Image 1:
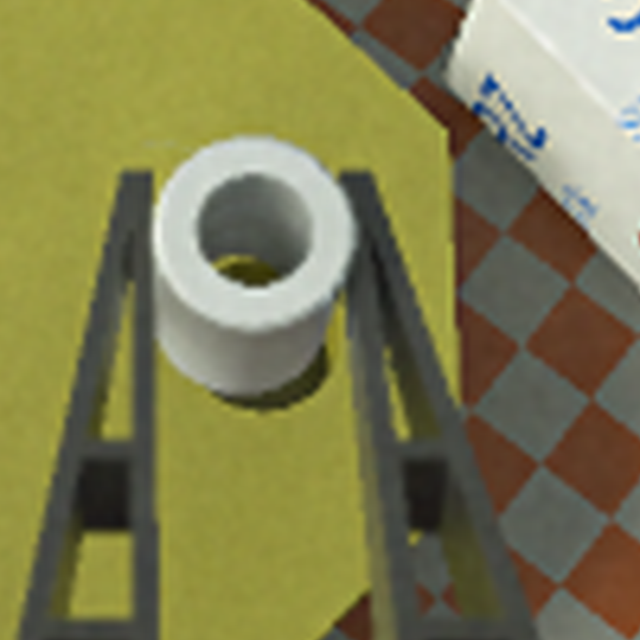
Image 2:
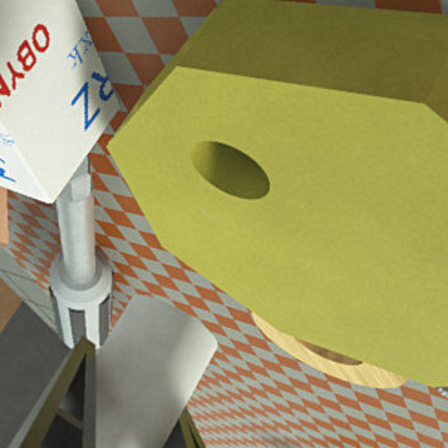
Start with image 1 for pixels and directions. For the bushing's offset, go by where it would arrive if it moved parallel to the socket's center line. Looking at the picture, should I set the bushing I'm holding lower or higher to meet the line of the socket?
higher
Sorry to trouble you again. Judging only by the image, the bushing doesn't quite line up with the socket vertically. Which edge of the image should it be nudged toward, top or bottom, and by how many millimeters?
Top, 4.8 mm
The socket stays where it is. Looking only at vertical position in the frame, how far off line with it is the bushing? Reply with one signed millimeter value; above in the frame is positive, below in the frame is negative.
-4.8 mm
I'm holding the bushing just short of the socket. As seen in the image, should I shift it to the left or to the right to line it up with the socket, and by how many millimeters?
To the right, 3.4 mm
